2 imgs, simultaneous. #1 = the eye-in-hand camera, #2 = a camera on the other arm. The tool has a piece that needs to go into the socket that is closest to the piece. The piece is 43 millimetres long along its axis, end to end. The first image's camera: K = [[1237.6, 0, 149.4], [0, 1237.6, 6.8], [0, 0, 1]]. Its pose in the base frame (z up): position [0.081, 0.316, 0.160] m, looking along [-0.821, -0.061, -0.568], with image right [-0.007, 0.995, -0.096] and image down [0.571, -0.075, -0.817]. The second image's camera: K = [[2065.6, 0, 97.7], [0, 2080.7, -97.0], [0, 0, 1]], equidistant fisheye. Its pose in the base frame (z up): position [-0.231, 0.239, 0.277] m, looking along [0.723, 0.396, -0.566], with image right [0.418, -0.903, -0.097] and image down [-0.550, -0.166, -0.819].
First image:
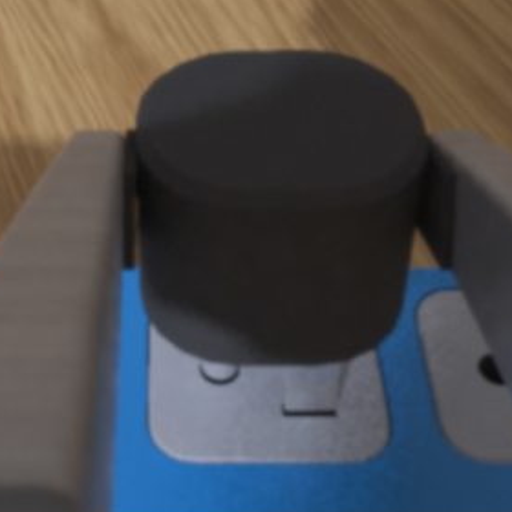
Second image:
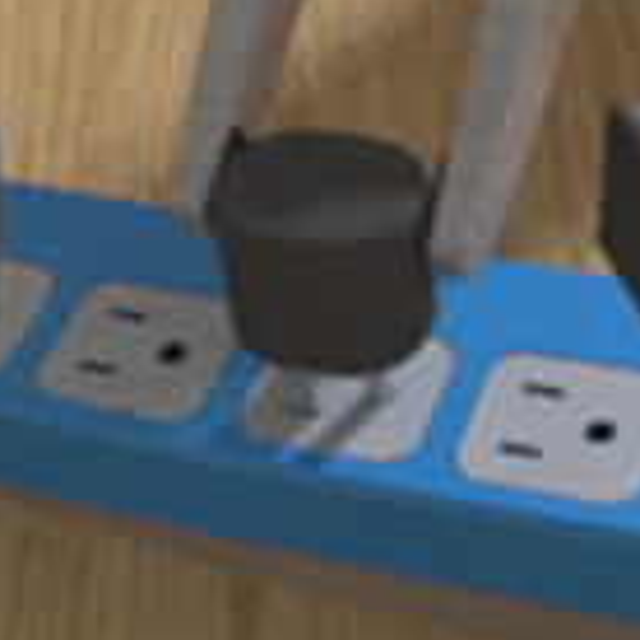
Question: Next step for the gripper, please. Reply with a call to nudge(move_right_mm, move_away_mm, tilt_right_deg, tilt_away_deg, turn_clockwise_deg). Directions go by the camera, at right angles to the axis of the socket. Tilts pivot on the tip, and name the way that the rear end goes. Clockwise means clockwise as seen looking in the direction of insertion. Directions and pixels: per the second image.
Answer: nudge(0.1, 0.2, -1, 0, 0)
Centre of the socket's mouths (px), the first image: [264, 368]
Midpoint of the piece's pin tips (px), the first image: [264, 366]
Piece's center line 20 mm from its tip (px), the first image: [271, 259]
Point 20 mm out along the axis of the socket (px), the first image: [272, 260]
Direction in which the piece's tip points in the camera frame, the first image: [0.01, 0.82, 0.58]
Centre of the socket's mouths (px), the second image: [345, 386]
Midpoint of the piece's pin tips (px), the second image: [344, 386]
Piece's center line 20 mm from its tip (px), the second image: [332, 296]
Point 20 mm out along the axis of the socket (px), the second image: [331, 296]
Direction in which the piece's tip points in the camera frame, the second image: [0.17, 0.83, 0.52]
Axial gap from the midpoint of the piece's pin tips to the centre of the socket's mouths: 0.2 mm
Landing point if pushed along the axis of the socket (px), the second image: [344, 387]
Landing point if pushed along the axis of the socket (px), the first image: [264, 367]

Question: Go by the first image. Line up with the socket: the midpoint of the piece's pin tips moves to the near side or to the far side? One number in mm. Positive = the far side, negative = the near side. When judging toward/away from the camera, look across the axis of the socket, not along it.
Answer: -0.2

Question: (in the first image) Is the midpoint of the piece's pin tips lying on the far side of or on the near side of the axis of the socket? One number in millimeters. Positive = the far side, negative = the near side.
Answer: 0.2
